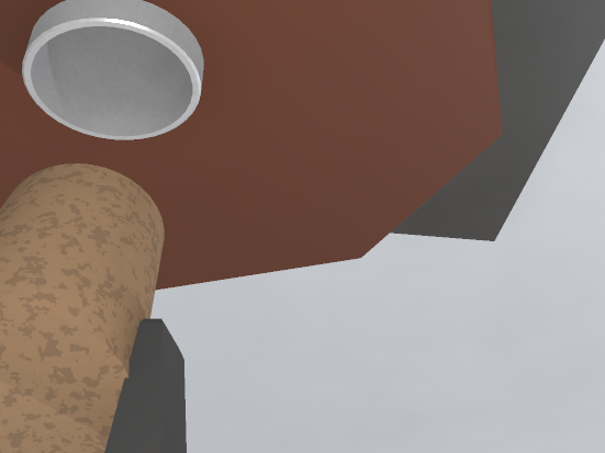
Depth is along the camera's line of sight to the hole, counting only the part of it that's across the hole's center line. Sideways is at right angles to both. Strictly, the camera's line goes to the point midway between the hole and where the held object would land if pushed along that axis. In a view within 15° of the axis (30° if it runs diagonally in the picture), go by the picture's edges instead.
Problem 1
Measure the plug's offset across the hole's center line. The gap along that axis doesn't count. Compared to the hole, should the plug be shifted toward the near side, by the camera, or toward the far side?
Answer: Toward the near side, 4.9 mm.

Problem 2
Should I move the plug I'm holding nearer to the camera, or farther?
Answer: I should move it nearer.

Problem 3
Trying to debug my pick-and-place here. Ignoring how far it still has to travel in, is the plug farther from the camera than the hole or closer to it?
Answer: Farther

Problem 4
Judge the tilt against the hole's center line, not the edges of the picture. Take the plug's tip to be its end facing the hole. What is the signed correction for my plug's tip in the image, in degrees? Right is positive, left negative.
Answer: -6.3°

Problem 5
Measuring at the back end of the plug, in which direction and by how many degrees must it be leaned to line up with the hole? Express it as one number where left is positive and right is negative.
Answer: -6.3°

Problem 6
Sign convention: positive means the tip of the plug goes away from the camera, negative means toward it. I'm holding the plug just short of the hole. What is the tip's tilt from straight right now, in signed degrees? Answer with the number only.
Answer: 18.8

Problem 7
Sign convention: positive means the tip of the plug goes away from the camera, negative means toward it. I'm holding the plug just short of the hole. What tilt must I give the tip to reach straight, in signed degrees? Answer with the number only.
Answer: -18.8
